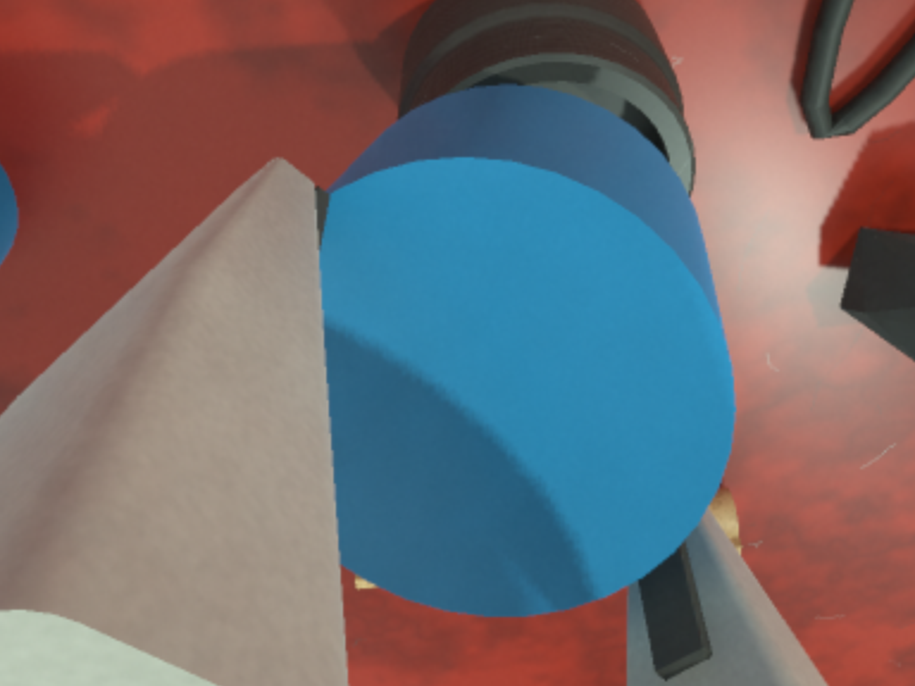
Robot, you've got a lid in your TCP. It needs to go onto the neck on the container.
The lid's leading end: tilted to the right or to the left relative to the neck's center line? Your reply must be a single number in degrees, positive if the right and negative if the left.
8
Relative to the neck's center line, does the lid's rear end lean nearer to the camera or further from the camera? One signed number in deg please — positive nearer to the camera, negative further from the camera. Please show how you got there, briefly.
Leading end at [514, 268]
30 mm back along its center line: [478, 391]
If it were straight, that would be at [532, 459]
The difference has a component of 60.6 px nearer to the camera
At about 6.52 px/mm, that's 60.6 / 6.52 = 9.3 mm
Its rear end leans asin(9.3 / 30) = 18° that way, so its leading end points further from the camera
So: 18
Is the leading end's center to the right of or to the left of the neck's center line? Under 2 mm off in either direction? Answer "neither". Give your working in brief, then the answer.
Leading end at [514, 268], neck at [550, 186]
Gap along the axis ≈ 17.9 mm
Pushed straight on, it lands at [506, 189]
Its miss has a component of 43.8 px to the left
Scale that way ≈ 6.55 px/mm
Offset = 43.8 / 6.55 = 6.7 mm
So: Left
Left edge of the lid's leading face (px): [333, 281]
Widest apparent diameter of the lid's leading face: 378 px
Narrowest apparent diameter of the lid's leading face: 347 px
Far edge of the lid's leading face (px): [528, 437]
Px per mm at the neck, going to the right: 6.5
